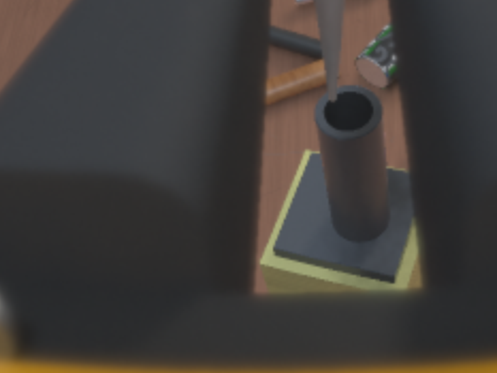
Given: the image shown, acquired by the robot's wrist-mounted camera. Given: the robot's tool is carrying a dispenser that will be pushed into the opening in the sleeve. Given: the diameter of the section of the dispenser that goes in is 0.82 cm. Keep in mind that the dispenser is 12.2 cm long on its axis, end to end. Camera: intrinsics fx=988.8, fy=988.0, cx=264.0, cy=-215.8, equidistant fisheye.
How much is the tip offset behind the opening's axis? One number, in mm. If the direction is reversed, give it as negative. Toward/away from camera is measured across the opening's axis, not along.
-20.9
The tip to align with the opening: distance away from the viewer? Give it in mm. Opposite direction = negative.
20.9
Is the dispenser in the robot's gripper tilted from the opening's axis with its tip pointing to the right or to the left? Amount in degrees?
Left, 4 deg
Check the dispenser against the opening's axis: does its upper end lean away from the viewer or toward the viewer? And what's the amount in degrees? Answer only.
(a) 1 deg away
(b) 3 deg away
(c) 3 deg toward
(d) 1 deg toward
b
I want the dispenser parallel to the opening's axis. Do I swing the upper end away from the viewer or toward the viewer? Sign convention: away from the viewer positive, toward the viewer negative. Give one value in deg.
-3
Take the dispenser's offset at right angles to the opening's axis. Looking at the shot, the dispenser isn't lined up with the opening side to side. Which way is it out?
Left
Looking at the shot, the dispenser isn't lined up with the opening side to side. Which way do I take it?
Right
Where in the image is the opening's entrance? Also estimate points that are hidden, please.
(348, 111)
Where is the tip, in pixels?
(332, 98)
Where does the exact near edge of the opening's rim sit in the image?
(350, 131)
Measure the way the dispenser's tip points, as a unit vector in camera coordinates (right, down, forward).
[0.07, 0.84, 0.54]
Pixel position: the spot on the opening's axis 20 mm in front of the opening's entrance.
(342, 63)
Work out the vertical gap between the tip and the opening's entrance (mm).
34.8 mm
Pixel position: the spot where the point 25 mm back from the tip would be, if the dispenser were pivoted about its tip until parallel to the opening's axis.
(322, 23)
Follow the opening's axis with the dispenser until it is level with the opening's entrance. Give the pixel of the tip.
(344, 182)
